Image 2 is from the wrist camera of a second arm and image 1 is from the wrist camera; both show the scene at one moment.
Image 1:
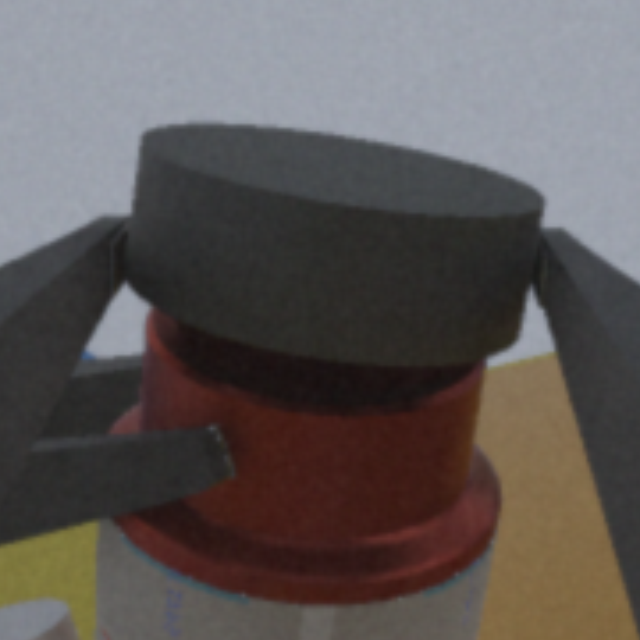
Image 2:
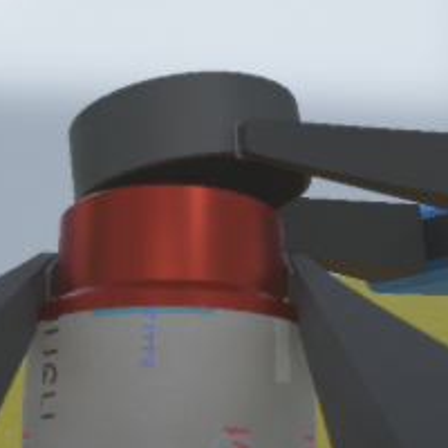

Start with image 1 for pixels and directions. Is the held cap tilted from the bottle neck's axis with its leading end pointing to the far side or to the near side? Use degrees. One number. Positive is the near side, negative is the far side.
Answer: 8
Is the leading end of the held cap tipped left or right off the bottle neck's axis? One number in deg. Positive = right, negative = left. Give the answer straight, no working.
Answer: -3
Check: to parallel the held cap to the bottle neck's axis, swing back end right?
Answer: no
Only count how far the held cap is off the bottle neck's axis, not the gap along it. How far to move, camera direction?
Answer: 6.0 mm away from the camera.
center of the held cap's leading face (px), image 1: (322, 299)
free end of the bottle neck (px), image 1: (317, 327)
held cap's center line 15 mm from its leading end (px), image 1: (340, 183)
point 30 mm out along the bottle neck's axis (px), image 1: (342, 110)
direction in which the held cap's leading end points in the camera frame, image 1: [-0.16, 0.98, 0.12]
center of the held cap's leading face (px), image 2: (194, 200)
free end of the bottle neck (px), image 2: (171, 224)
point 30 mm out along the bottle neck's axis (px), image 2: (173, 95)
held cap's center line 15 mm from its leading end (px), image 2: (185, 136)
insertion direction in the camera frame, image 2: [0.00, 0.92, -0.39]
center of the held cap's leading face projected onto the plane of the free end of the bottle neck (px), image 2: (194, 230)
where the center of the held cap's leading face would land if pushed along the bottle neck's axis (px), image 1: (317, 347)
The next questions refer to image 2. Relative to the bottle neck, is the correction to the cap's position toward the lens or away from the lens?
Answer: Toward the lens
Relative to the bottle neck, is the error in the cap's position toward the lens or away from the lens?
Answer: Away from the lens
